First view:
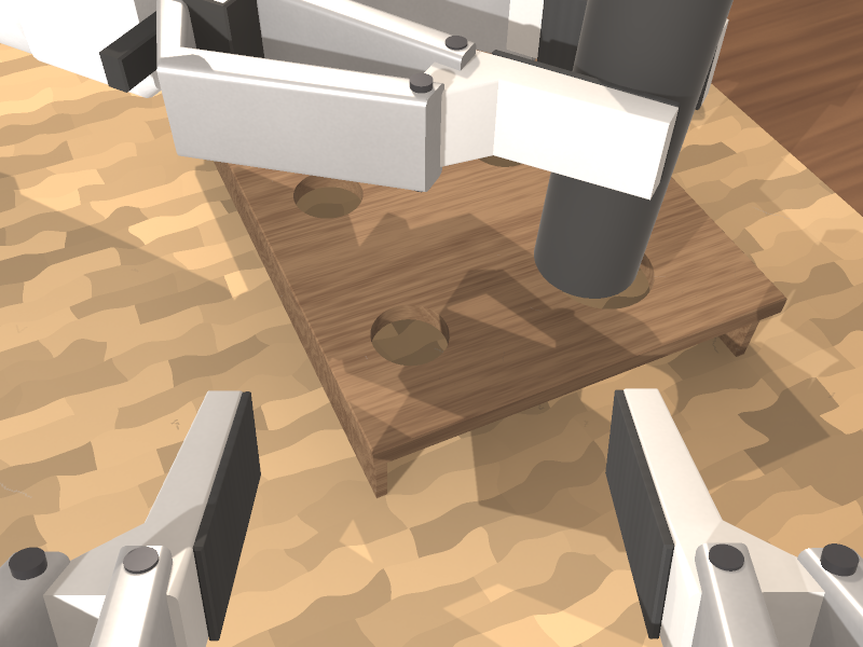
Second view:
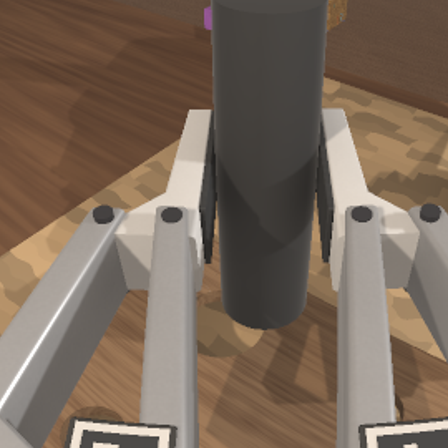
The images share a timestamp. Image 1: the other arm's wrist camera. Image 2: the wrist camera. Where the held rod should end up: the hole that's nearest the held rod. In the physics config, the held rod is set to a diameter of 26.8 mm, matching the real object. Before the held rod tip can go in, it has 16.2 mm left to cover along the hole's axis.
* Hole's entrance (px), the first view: x=601, y=269
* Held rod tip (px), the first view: x=585, y=258
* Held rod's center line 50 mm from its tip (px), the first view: x=630, y=99
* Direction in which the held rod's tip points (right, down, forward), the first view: [-0.06, 0.63, 0.78]
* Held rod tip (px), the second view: x=264, y=297
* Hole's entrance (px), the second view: x=221, y=322
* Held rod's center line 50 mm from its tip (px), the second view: x=266, y=171
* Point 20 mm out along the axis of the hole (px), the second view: x=218, y=284
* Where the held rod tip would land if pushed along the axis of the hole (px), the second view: x=263, y=327
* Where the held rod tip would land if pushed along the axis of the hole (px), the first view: x=576, y=300
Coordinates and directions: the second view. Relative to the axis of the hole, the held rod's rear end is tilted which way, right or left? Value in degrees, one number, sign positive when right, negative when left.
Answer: 1
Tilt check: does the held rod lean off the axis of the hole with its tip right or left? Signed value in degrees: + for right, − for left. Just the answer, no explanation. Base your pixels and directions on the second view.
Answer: -1
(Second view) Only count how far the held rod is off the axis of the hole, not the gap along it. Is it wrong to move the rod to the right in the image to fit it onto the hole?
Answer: Yes
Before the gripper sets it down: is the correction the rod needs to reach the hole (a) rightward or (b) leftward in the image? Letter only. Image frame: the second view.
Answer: b
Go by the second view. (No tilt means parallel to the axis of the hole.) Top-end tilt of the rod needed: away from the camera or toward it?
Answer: The top end needs tilting 2° toward the camera.
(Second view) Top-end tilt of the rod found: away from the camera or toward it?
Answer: The top end is tilted 2° away from the camera.
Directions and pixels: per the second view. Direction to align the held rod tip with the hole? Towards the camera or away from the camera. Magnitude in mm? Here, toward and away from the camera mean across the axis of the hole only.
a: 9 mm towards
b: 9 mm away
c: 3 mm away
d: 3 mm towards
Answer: c
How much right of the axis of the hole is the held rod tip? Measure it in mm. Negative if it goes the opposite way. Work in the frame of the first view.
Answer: -5
